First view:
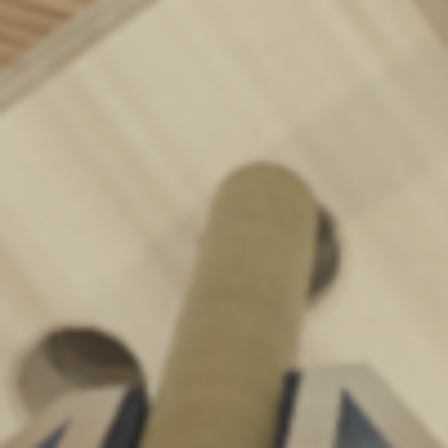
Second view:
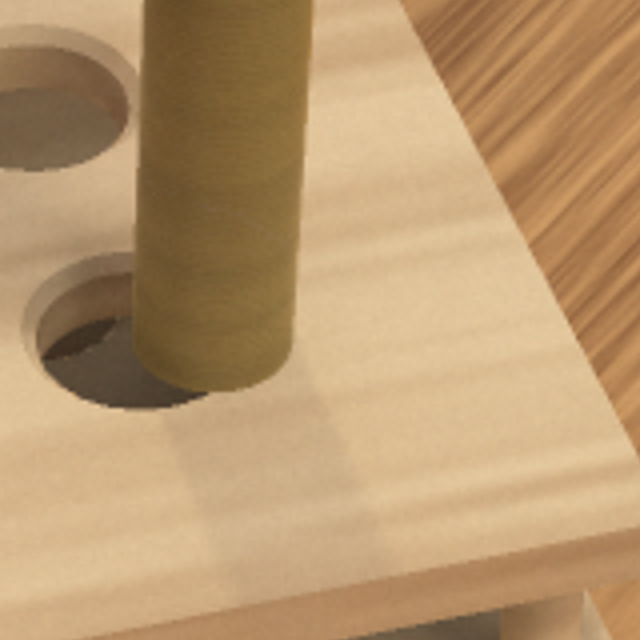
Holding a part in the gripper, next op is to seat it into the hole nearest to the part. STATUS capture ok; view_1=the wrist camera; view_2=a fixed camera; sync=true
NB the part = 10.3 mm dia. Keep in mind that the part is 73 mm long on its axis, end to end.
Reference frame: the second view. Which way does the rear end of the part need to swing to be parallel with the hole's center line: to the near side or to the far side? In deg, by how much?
0 degrees
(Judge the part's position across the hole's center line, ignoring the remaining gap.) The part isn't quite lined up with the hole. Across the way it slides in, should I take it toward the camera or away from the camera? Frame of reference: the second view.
away
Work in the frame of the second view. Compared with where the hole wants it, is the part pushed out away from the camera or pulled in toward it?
Pulled in
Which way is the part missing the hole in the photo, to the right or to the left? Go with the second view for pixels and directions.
It's missing it to the right.
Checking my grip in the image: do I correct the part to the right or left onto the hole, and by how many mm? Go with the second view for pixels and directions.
Left, 4.8 mm
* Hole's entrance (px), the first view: (273, 260)
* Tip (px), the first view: (264, 213)
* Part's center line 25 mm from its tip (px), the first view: (244, 307)
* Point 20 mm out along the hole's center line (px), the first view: (258, 337)
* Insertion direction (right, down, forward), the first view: [-0.05, -0.28, 0.96]
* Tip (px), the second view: (212, 337)
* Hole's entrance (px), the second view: (137, 329)
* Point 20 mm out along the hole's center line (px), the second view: (146, 90)
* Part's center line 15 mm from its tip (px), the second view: (220, 159)
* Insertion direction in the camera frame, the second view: [0.04, 0.69, 0.72]
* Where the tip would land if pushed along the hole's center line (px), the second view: (212, 339)
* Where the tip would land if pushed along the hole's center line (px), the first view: (264, 213)
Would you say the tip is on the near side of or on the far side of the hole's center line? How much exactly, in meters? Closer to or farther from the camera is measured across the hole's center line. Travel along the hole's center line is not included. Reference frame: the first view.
0.0045 m to the near side
